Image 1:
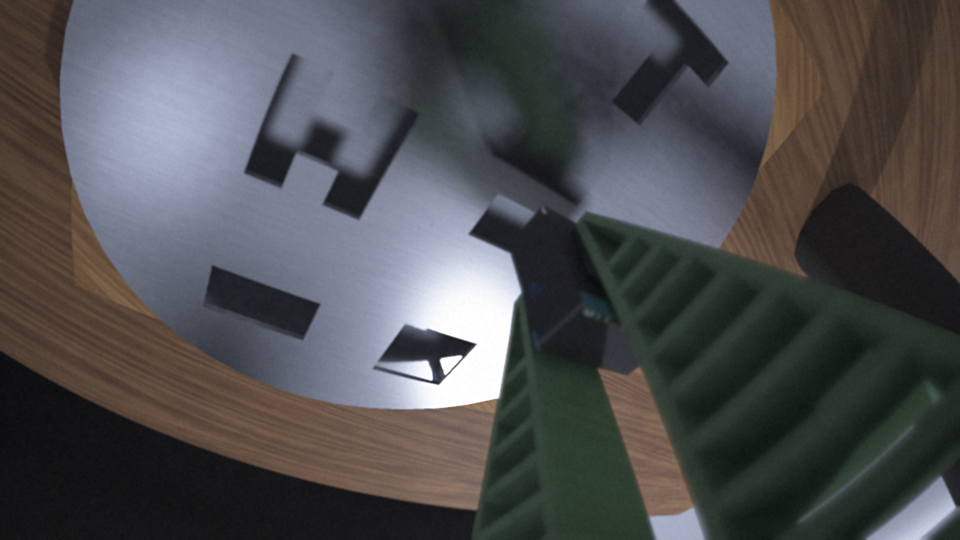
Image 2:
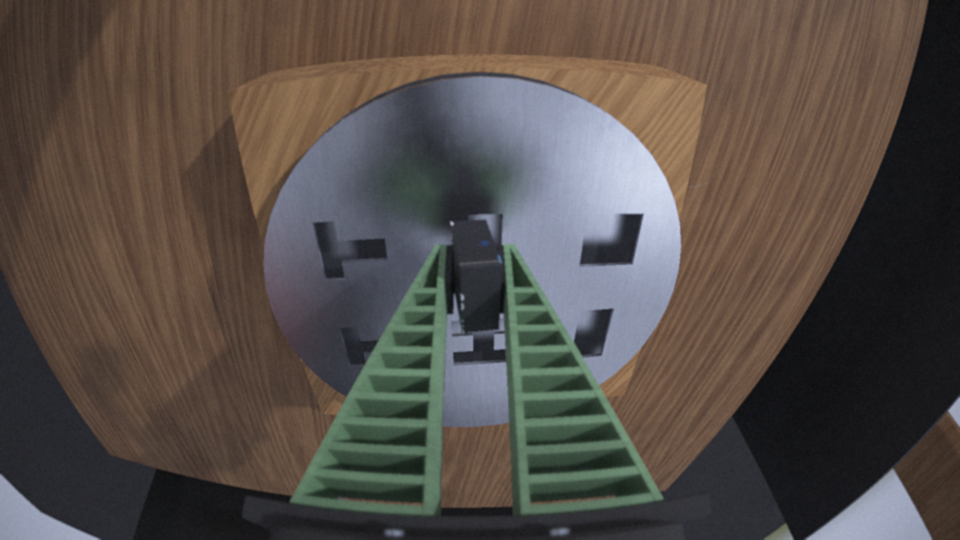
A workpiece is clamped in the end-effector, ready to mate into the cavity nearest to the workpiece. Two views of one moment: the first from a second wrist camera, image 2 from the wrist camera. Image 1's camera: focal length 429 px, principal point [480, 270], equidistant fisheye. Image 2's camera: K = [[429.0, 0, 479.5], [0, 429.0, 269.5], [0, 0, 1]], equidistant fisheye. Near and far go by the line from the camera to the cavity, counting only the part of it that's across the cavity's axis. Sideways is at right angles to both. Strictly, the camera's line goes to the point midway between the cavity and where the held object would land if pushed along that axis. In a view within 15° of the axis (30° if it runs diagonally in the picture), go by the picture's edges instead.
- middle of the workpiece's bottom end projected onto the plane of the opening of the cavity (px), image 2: [466, 237]
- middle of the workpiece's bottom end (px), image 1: [567, 245]

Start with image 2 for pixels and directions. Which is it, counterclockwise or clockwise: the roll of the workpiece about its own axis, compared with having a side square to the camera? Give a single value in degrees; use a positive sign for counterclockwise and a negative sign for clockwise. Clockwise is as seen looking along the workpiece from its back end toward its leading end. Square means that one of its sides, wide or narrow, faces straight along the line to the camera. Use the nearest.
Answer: -12
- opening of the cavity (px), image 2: [485, 244]

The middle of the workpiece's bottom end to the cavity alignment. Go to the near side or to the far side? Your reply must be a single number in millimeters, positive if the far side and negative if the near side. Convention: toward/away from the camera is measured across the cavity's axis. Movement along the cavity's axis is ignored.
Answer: 4.6

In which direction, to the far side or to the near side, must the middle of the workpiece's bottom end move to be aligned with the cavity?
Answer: far side
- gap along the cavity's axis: 10.3 mm
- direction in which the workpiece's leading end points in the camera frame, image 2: [-0.15, -0.55, 0.82]
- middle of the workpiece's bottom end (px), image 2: [468, 251]
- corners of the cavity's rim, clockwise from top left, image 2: [468, 215], [502, 213], [500, 272], [468, 273]
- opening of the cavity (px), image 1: [526, 235]
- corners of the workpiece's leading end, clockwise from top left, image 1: [542, 203], [620, 247], [586, 279], [507, 243]
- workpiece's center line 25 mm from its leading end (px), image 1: [602, 330]
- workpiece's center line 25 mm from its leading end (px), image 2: [478, 292]

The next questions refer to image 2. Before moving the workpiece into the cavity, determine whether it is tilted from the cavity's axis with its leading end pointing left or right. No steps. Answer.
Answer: left

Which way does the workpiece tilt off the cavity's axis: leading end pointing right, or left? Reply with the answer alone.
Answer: left
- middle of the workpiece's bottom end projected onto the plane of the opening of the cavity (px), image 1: [554, 220]
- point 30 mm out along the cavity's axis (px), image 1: [562, 323]

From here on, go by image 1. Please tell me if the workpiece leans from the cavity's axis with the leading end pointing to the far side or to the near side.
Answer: near side

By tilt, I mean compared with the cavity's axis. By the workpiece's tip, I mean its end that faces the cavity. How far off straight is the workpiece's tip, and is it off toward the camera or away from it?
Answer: 3°, toward the camera
